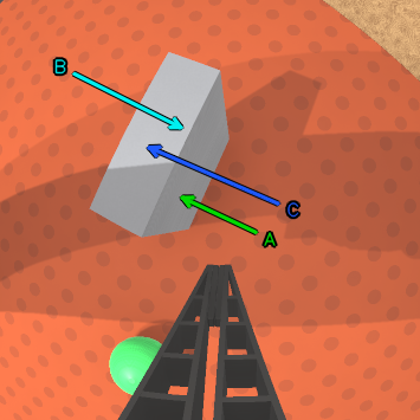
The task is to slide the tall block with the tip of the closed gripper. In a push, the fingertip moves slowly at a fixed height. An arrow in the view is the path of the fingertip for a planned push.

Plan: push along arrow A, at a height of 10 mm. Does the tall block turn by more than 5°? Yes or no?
Yes

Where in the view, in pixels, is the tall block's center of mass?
(179, 163)

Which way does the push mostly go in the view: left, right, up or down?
left
